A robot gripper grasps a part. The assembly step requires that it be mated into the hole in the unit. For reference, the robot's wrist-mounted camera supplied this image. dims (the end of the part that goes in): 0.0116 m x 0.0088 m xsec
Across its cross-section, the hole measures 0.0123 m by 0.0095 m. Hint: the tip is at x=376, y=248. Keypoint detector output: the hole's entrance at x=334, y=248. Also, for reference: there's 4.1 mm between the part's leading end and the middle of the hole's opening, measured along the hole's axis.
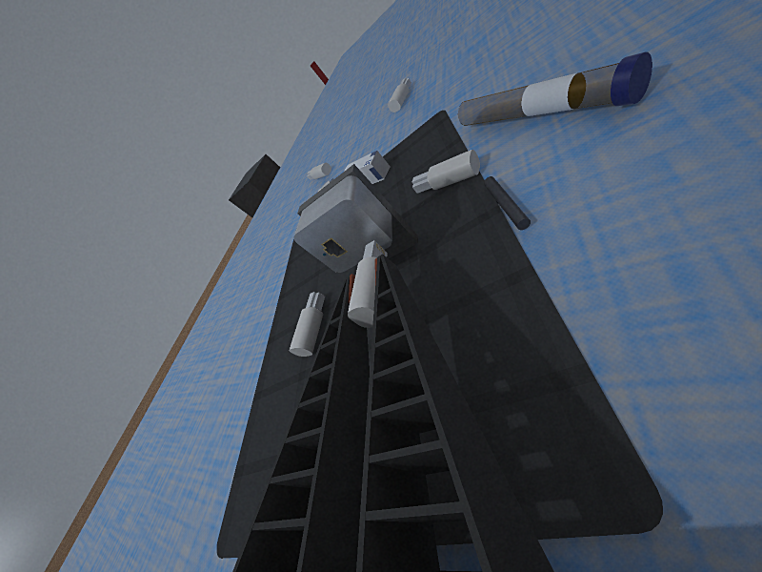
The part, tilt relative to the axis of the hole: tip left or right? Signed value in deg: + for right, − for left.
4

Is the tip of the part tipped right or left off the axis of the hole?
right

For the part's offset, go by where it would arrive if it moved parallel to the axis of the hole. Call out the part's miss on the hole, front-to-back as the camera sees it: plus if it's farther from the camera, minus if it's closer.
-8.0 mm

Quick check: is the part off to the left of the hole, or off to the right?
It's off to the right.

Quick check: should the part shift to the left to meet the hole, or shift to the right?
It should shift to the left.
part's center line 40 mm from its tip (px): x=367, y=304
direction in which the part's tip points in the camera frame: [0.10, -0.76, 0.65]
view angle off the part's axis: 43 degrees
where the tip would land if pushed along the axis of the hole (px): x=376, y=243
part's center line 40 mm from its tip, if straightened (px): x=373, y=305
